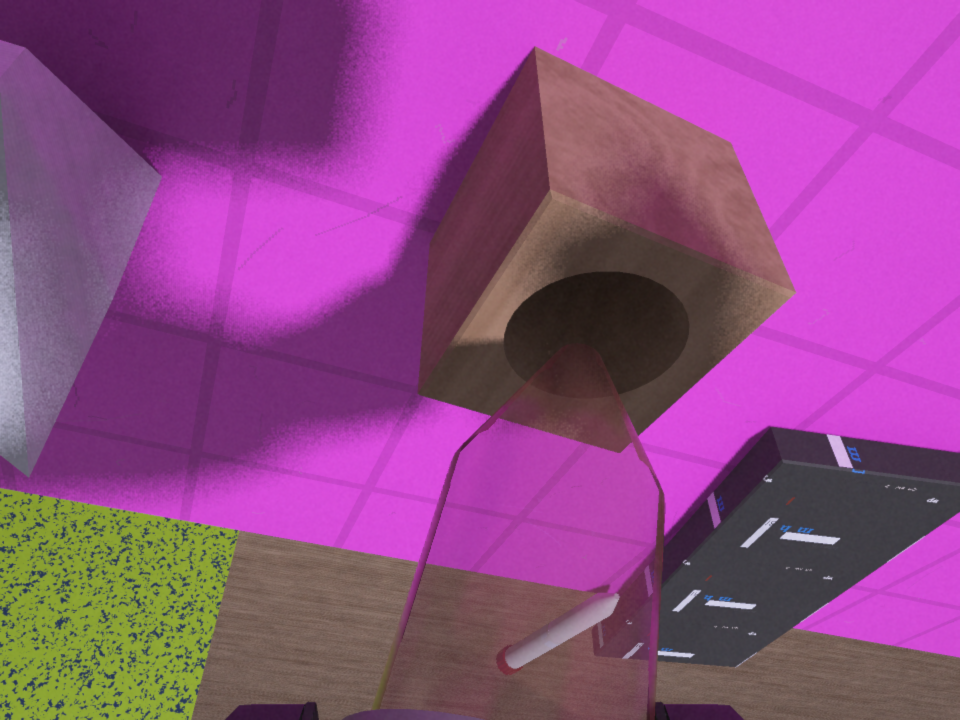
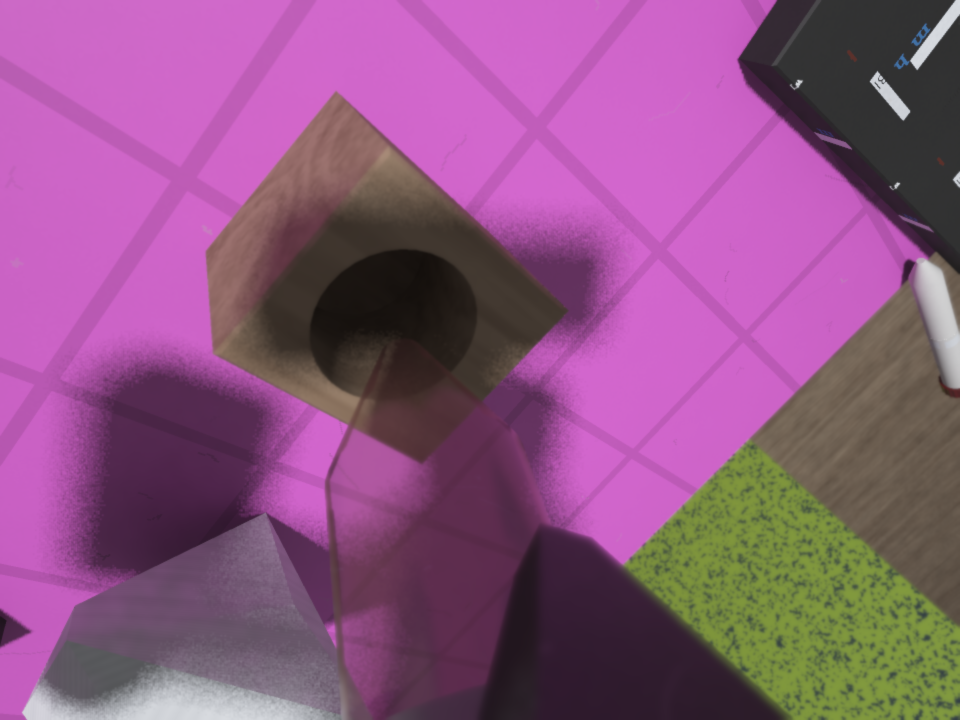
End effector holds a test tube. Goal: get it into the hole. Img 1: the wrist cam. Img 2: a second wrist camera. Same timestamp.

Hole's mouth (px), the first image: [595, 341]
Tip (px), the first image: [578, 359]
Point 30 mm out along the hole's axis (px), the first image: [621, 523]
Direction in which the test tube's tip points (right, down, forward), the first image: [0.22, -0.69, 0.69]
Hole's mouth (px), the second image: [397, 329]
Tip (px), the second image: [401, 354]
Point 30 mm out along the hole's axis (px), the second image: [460, 447]
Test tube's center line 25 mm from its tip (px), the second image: [429, 485]
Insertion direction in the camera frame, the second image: [-0.36, -0.52, 0.78]
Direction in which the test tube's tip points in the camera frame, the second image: [-0.23, -0.69, 0.69]
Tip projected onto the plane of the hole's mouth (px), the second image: [396, 344]
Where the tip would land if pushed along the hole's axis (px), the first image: [577, 344]

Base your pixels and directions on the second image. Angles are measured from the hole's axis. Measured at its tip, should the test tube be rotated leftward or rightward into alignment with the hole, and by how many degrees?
Leftward, 11°

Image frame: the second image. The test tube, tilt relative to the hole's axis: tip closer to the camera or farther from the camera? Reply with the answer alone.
Closer

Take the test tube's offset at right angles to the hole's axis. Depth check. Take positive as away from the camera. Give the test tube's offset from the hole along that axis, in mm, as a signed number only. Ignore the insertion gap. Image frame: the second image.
+2

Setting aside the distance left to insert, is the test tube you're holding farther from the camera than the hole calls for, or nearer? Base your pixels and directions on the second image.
Farther

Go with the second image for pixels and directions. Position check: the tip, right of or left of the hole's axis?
Left

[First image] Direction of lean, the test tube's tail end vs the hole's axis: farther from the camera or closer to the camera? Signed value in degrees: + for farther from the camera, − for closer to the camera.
-6

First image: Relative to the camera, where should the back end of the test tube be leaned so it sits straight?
Away from the camera
